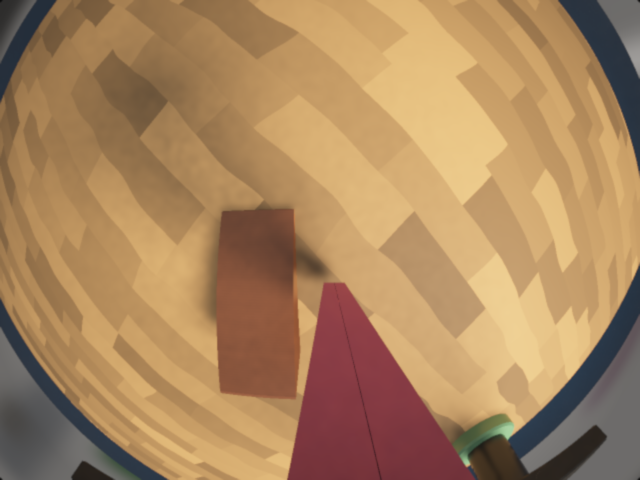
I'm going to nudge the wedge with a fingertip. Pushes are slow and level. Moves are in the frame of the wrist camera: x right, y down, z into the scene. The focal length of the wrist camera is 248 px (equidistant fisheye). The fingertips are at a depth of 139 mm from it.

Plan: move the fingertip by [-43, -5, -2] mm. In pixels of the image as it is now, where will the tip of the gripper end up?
[258, 279]

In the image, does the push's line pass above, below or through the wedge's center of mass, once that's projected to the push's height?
Above it

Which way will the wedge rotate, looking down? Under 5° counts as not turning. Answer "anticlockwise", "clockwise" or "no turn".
anticlockwise
